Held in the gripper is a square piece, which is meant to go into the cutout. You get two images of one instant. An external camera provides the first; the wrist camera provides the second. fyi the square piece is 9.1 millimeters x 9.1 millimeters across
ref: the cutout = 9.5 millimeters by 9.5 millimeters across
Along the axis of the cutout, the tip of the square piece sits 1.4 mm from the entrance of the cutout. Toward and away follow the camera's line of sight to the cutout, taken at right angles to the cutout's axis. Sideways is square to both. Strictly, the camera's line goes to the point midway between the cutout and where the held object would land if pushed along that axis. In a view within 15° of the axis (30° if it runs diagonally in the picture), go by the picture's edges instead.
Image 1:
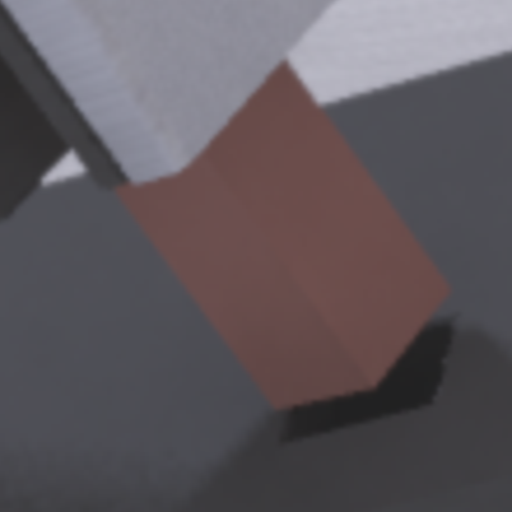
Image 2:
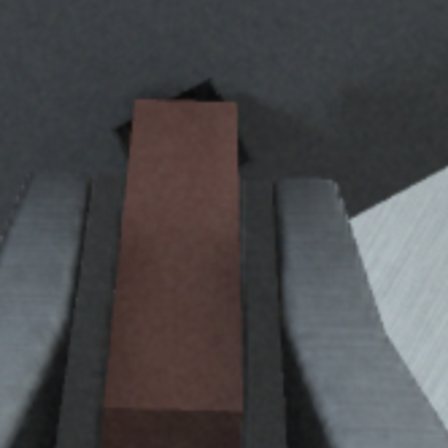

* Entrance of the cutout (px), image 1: x=368, y=378
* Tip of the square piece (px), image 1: x=363, y=349
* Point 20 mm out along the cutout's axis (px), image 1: x=242, y=95
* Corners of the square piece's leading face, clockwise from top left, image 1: x=353, y=313, x=451, y=289, x=374, y=387, x=275, y=409
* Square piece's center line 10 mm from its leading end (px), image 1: x=269, y=220
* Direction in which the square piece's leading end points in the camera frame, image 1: [0.55, 0.80, 0.22]
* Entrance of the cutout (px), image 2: x=184, y=146
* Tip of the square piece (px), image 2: x=184, y=145
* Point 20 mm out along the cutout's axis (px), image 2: x=233, y=259
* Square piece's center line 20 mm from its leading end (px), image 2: x=178, y=276
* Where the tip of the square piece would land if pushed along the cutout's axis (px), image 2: x=181, y=138
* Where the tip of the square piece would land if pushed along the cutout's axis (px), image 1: x=372, y=369

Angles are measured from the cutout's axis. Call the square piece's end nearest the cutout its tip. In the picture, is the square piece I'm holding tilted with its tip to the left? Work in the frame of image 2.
No

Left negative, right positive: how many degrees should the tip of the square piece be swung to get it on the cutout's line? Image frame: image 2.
-12.9°

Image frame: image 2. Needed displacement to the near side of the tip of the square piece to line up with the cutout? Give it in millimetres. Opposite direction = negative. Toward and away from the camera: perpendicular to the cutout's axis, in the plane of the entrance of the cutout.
-1

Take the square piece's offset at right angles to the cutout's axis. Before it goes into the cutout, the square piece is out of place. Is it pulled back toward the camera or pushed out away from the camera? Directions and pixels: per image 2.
Pulled back

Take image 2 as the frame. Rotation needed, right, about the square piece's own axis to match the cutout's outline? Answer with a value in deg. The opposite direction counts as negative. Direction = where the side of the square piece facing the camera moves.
-26.6

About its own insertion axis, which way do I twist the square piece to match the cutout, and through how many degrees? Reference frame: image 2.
Counterclockwise, through 26.6 degrees.
